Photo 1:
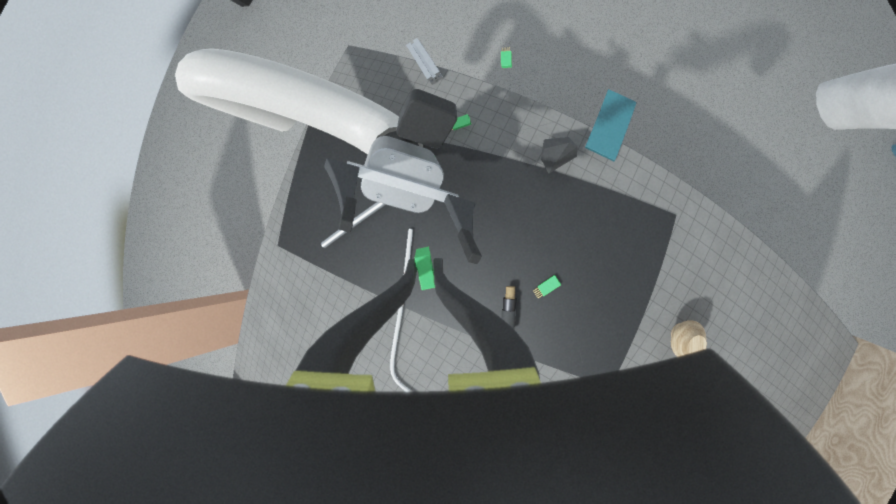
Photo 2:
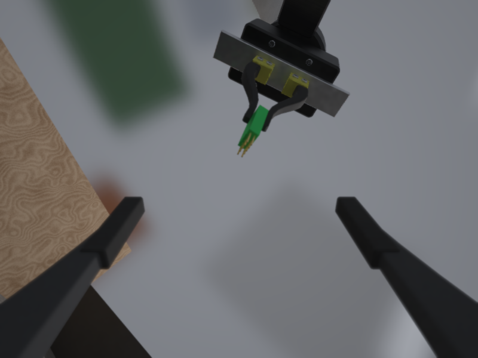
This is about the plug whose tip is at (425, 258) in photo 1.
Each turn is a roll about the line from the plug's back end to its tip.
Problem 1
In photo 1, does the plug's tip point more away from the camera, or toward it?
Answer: away
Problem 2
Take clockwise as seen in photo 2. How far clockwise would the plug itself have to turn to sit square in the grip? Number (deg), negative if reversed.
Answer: -9.3
